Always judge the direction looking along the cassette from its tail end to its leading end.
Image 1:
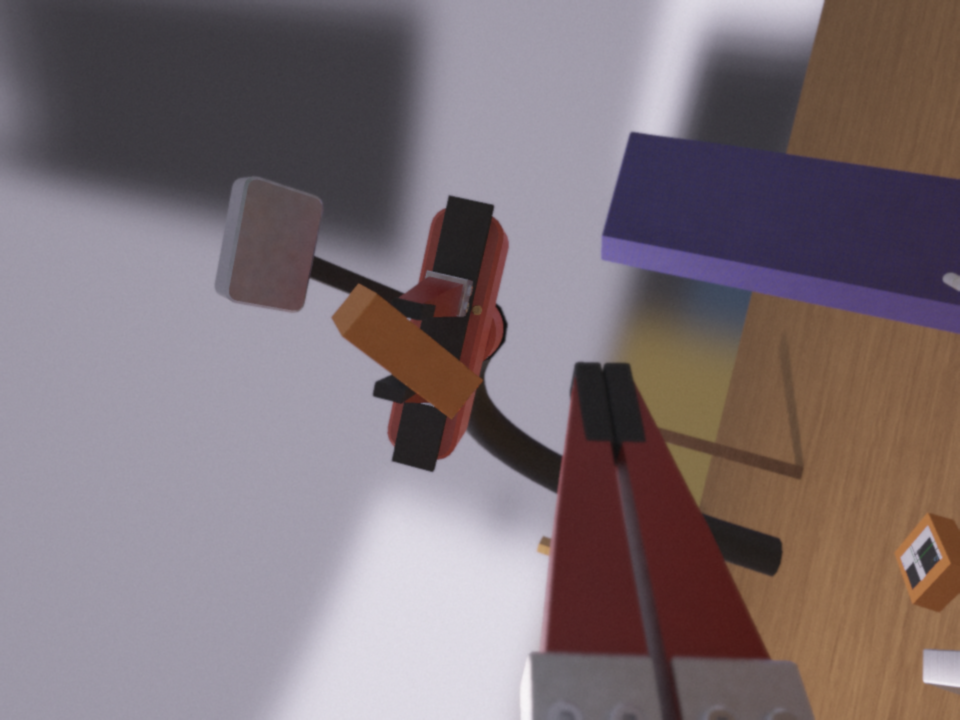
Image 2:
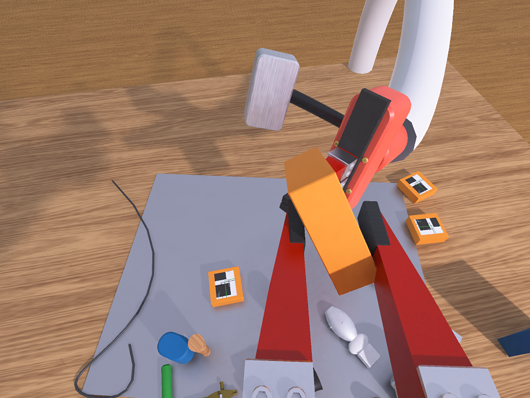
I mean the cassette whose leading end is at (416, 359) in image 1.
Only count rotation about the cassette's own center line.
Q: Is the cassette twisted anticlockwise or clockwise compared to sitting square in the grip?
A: anticlockwise
